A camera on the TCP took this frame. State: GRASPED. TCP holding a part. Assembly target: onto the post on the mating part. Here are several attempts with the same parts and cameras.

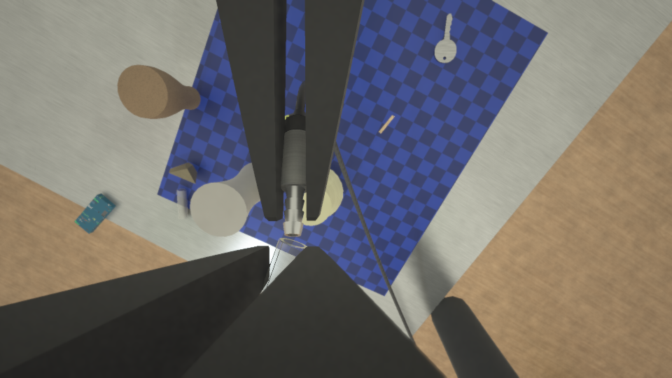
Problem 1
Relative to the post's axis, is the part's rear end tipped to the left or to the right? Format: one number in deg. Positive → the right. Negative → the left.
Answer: -16

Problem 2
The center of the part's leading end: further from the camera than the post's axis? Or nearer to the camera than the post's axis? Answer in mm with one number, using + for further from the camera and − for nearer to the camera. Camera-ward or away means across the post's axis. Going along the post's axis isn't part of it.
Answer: -1.7
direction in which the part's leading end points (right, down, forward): [0.33, -0.94, 0.05]
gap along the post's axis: 3.6 mm

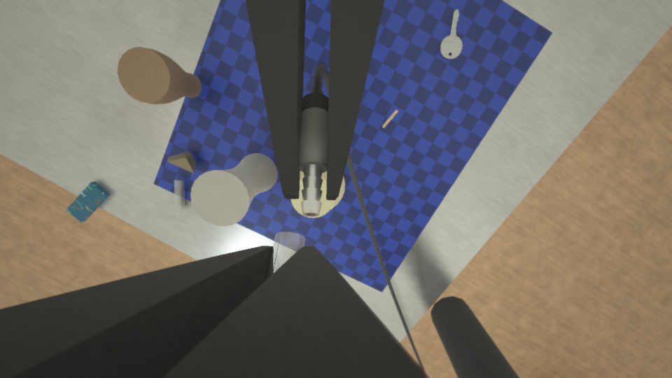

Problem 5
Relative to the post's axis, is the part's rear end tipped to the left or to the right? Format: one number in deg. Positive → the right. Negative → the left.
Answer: -5

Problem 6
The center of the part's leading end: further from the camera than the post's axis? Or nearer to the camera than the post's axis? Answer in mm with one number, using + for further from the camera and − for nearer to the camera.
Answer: +10.6
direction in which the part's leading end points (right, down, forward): [0.08, -0.86, 0.51]
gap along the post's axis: 7.6 mm

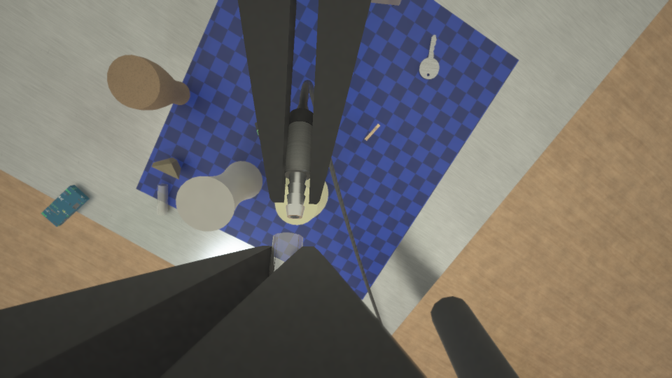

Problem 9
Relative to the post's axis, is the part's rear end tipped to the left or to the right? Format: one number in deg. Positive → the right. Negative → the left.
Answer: -1

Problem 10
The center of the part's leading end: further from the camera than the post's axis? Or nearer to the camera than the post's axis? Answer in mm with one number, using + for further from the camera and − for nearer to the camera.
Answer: -2.9
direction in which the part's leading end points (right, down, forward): [0.01, -0.88, 0.47]
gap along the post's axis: 10.1 mm
